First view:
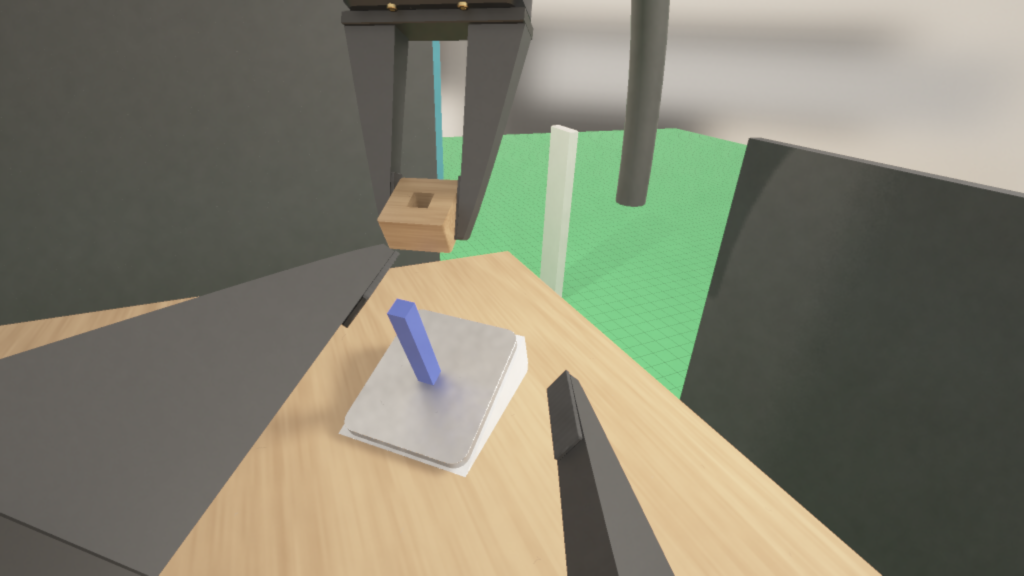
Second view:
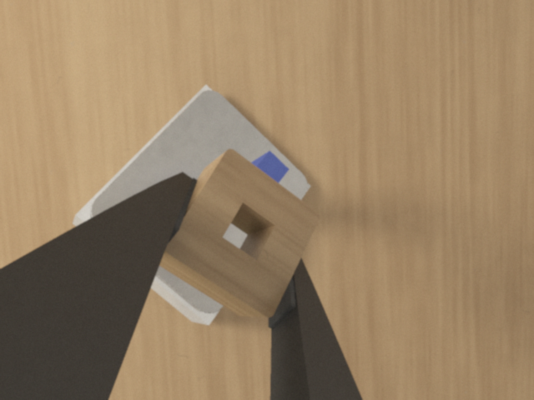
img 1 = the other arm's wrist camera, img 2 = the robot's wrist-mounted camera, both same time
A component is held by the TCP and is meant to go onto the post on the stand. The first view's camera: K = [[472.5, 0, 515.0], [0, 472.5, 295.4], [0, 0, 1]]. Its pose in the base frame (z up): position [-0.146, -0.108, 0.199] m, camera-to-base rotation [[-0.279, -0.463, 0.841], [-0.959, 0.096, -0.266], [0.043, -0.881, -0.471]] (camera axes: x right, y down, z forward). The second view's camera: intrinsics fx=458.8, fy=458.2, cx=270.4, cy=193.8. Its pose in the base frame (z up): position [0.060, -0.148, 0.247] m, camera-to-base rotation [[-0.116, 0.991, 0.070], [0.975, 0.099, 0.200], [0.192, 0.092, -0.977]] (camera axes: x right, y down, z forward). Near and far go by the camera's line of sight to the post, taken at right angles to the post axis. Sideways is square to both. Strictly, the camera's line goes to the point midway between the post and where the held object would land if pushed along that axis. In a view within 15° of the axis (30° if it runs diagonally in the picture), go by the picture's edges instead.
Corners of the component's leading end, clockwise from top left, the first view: (411, 205), (469, 208), (451, 253), (388, 248)
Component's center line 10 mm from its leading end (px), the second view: (237, 235)
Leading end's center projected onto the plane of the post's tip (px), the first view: (438, 256)
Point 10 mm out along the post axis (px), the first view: (395, 294)
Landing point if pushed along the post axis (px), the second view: (204, 245)
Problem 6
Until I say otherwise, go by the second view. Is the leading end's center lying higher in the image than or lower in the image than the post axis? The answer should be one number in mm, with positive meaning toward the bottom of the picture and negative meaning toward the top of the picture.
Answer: +14.7
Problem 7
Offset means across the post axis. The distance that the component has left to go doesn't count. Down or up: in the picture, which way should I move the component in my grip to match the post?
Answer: up
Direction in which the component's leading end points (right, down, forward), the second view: [-0.45, 0.21, 0.87]
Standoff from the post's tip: 19.6 mm
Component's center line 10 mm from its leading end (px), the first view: (424, 213)
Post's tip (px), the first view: (400, 308)
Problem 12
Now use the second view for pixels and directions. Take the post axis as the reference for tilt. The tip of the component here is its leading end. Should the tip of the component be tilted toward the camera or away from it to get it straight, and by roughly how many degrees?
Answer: Away from the camera, 2.1°
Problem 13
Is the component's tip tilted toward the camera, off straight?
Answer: Yes.
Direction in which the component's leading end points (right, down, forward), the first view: [0.11, 0.63, 0.77]
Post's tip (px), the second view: (272, 169)
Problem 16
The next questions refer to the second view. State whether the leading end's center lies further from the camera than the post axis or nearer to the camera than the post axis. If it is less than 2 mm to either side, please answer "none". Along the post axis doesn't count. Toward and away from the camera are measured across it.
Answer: Nearer
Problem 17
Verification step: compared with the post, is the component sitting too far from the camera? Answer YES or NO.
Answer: NO
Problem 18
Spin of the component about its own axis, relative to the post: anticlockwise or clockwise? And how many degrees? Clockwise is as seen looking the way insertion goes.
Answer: 7.8 degrees anticlockwise
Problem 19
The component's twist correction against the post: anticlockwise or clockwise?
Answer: The twist correction is clockwise.
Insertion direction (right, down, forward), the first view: [0.09, 0.66, 0.75]
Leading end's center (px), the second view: (224, 240)
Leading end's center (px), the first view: (429, 228)
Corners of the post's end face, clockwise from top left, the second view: (269, 150), (289, 169), (274, 188), (254, 169)
